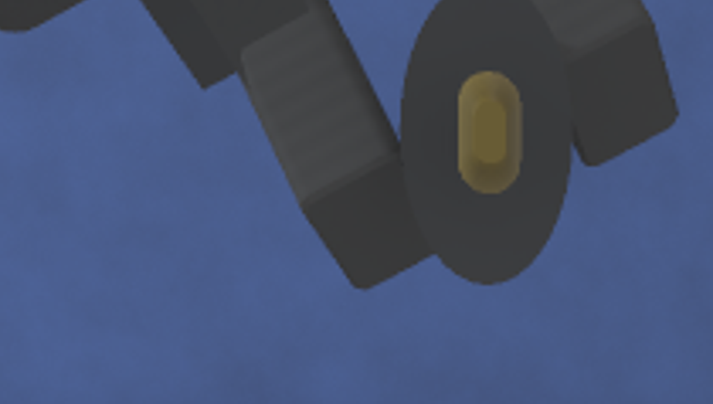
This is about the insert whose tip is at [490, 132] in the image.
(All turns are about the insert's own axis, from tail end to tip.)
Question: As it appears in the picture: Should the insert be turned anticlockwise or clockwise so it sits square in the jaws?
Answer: Anticlockwise

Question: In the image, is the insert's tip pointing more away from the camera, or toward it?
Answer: Toward

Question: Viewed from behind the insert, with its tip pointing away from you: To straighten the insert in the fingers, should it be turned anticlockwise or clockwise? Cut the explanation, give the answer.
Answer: Clockwise

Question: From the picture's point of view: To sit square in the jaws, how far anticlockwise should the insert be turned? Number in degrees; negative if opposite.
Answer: 29
